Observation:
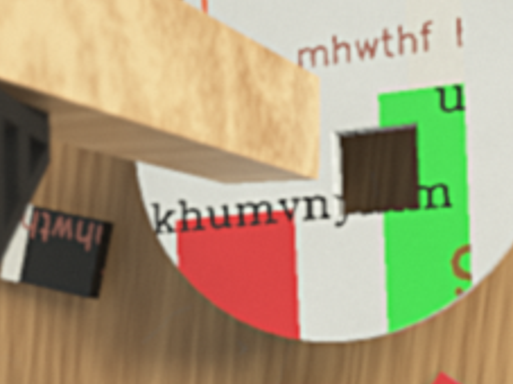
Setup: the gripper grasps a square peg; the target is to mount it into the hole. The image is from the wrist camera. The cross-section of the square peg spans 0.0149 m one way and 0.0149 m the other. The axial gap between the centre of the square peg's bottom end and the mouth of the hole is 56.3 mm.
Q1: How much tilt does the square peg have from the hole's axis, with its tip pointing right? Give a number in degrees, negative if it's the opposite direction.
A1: +3
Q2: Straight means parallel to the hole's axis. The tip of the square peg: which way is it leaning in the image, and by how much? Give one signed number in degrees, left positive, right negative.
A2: -3°
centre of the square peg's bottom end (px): (272, 131)
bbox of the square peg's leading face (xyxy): [226, 77, 320, 184]
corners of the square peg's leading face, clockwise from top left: (226, 85), (320, 77), (319, 179), (226, 184)
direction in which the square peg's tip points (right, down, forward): [0.42, -0.08, 0.90]
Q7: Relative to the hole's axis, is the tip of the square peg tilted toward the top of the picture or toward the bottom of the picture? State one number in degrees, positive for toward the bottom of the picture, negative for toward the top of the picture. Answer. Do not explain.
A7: -1
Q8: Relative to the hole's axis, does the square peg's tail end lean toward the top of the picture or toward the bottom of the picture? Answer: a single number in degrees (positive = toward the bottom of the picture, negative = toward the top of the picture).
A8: +1
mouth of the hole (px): (376, 169)
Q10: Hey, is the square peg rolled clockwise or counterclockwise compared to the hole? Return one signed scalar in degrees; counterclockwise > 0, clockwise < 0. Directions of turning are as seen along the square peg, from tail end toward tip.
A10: -3
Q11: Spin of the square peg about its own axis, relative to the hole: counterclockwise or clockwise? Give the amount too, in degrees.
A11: clockwise, 3°
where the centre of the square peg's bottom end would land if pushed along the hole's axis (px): (357, 175)
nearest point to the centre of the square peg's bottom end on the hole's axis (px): (294, 124)
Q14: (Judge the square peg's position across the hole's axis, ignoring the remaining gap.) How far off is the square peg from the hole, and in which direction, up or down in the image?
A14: 0.8 mm down
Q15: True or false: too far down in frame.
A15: True
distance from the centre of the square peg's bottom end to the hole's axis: 3.6 mm
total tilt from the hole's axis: 3°
